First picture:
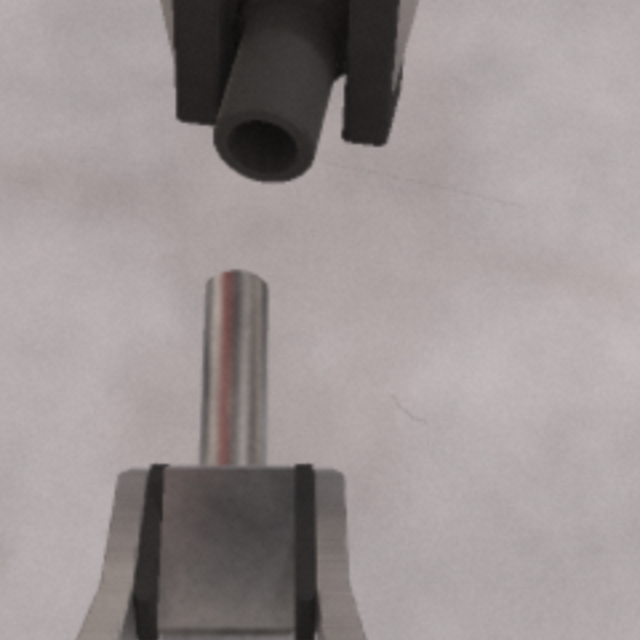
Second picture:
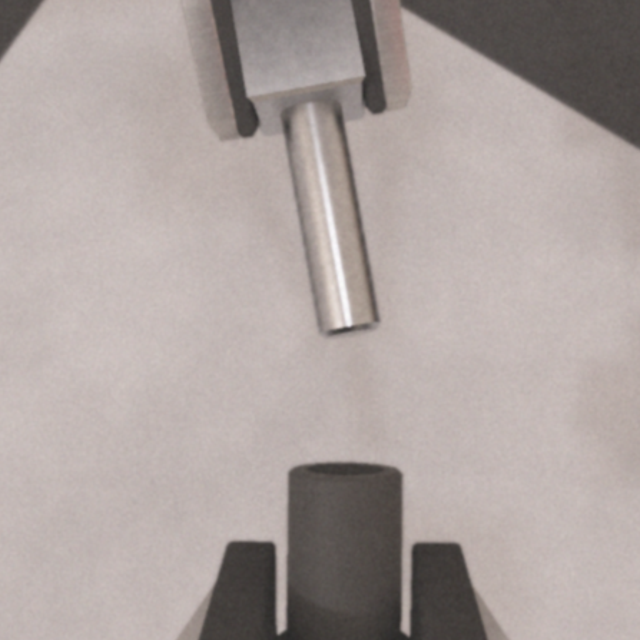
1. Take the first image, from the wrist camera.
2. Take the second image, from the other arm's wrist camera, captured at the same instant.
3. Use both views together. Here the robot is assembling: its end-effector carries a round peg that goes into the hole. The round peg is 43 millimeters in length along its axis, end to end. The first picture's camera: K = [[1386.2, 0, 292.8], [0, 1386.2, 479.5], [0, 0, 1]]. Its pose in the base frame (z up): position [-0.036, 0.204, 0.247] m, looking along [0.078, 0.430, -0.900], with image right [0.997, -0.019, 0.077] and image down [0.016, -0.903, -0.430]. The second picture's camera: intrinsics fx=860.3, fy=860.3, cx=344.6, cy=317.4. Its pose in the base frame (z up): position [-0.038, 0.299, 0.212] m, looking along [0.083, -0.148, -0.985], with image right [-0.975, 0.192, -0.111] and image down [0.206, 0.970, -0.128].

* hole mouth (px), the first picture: [263, 147]
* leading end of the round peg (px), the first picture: [237, 285]
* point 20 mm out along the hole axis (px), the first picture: [223, 287]
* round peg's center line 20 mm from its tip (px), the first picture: [233, 446]
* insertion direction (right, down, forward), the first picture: [0.19, -0.83, 0.52]
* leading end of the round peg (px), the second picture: [350, 334]
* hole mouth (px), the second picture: [345, 469]
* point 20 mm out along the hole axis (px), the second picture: [347, 267]
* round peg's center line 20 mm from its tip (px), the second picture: [319, 157]
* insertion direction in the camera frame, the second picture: [-0.01, 1.00, -0.03]
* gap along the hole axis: 13.4 mm
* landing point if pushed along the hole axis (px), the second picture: [349, 459]
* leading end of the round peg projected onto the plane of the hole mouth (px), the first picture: [261, 195]

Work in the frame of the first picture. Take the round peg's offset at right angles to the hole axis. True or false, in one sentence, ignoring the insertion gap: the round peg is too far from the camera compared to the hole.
True, it is too far from the camera.

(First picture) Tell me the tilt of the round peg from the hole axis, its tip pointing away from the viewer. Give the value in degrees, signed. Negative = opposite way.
-2

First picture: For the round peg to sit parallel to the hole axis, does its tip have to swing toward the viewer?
no

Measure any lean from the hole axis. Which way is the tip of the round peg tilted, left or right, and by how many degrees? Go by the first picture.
Left, 11 degrees

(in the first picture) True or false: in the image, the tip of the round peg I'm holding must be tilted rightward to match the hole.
True

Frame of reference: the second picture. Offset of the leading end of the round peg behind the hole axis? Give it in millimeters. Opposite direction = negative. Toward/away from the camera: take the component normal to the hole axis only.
7.5

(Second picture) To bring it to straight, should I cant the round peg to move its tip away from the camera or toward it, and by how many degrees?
Tip away from the camera, 4°
